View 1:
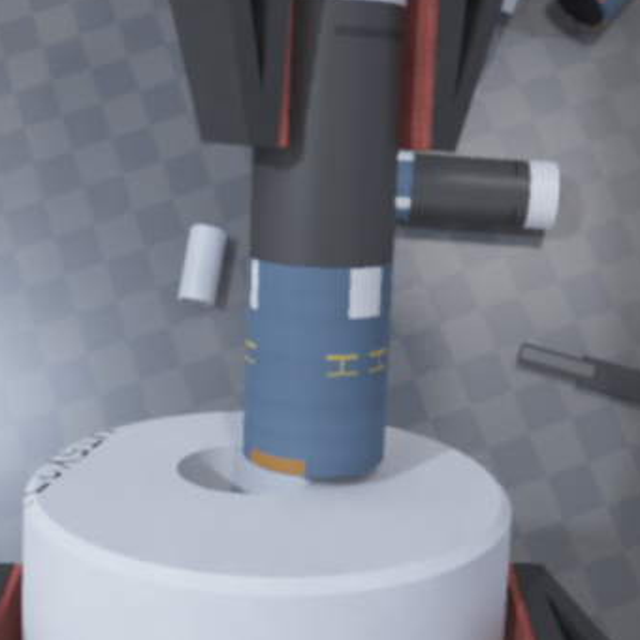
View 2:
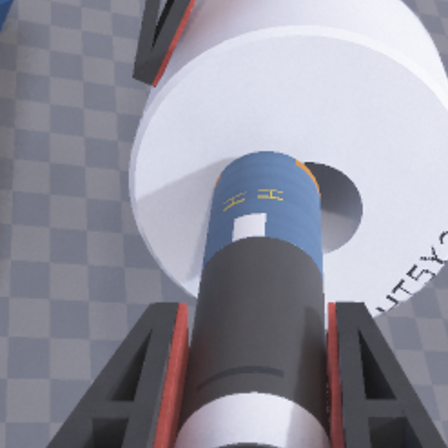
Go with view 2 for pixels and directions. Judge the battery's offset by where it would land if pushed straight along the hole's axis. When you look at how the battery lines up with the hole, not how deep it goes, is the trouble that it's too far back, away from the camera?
No

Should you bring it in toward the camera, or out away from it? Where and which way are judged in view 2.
Out away from it

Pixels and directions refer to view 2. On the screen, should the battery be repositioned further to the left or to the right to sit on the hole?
It should be repositioned further to the right.
